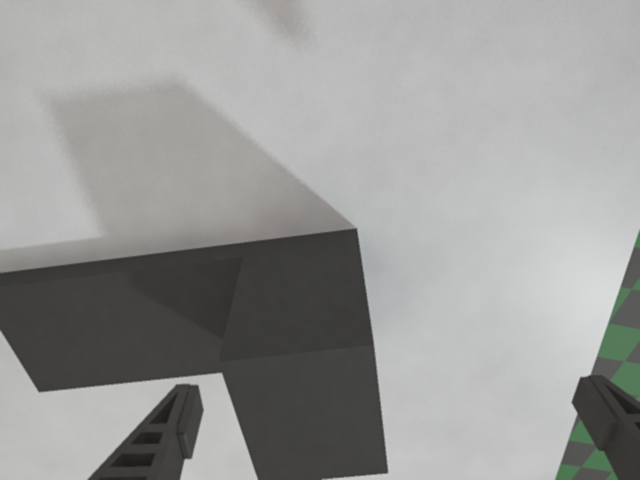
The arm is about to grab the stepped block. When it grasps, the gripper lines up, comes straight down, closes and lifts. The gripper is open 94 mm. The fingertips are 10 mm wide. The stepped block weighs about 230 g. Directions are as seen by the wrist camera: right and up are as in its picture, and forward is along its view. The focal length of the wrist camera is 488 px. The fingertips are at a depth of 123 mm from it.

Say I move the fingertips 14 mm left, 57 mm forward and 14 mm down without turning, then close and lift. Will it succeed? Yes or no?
Yes

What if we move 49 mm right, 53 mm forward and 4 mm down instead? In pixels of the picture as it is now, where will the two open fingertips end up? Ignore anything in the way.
(373, 359) and (633, 353)

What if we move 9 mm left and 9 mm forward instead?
(175, 386) and (523, 379)

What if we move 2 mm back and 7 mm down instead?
(199, 428) and (579, 420)
